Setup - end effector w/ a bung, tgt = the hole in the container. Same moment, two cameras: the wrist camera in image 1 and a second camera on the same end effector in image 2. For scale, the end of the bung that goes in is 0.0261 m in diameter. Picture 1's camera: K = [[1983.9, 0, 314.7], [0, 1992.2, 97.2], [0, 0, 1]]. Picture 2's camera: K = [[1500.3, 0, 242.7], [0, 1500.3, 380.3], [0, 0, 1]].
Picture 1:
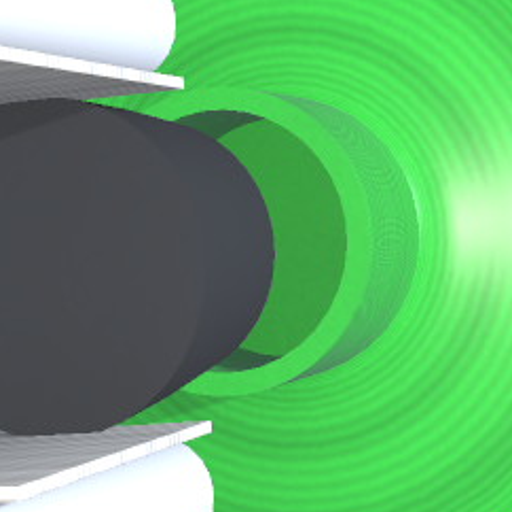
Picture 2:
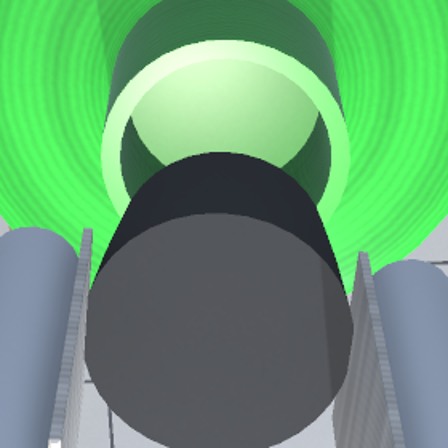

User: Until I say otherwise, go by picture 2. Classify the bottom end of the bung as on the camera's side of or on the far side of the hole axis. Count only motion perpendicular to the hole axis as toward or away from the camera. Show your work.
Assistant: Picture 2: leading end at (222, 250), hole at (225, 160)
Picture 1: leading end at (151, 251), hole at (220, 240)
Let g be the gap along the axis, d the offset away from picture 2's camera, and s the offset to the right in picture 2
s ≈ -0.6 mm
In picture 2 it looks 10.2 mm out along the axis: 0.4 g + 0.92 d = 10.2
In picture 1 it looks 6.3 mm out along the axis: 0.31 g - 0.94 d + 0.12 s = 6.3
Solving: g = 23.4 mm, d = 0.9 mm
Answer: far side

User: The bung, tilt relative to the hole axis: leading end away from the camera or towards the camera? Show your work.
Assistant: If it were straight, the bung would be seen about 27° from end-on
It's seen about 24° from end-on
Its rear end leans 27 - 24 = 3° towards the camera, so its leading end points away from the camera
Answer: away

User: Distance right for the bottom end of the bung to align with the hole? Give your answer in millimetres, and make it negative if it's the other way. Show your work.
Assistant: Leading end at (222, 250), hole at (225, 160)
Gap along the axis ≈ 23.4 mm
Pushed straight in, it lands at (221, 167)
Its miss has a component of 4.9 px left
Scale that way ≈ 7.85 px/mm
Offset = 4.9 / 7.85 = 0.6 mm
Answer: +0.6
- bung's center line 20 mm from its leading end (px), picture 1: (56, 266)
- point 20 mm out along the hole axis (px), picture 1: (153, 245)
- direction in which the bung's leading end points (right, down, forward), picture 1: [0.31, 0.01, 0.95]
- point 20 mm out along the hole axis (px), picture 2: (227, 229)
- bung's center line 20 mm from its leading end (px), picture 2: (217, 330)
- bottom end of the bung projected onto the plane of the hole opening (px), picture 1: (230, 245)
